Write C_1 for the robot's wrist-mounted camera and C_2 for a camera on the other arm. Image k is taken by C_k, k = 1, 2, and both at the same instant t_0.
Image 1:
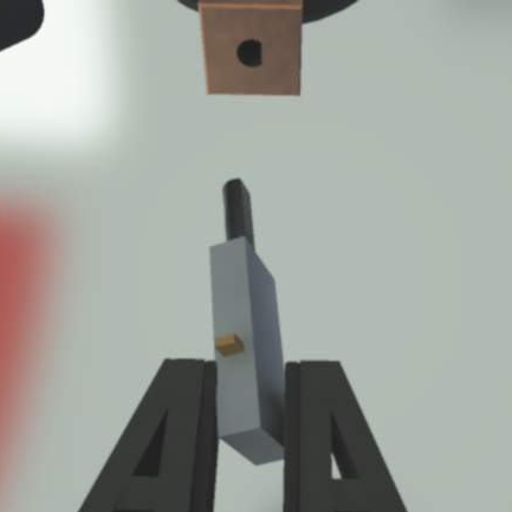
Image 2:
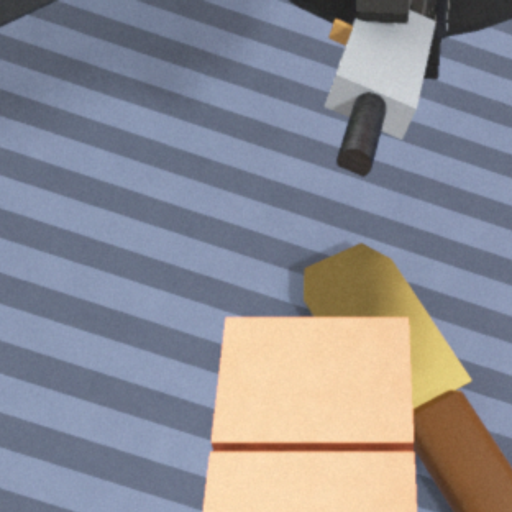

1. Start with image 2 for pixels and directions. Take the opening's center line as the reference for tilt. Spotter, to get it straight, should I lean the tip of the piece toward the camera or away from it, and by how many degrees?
Away from the camera, 6°
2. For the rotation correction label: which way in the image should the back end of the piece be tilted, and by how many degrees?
Left, 9°
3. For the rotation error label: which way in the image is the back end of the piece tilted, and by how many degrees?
Right, 9°
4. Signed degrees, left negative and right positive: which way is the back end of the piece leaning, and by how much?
+9°
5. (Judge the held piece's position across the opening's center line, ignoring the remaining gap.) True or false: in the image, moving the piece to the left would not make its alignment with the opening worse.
True
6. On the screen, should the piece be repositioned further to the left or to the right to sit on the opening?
It should be repositioned further to the left.
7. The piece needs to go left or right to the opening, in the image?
Left
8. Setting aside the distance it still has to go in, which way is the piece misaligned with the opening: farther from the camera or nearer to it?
Nearer
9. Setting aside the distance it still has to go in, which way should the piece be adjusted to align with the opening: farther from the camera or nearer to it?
Farther
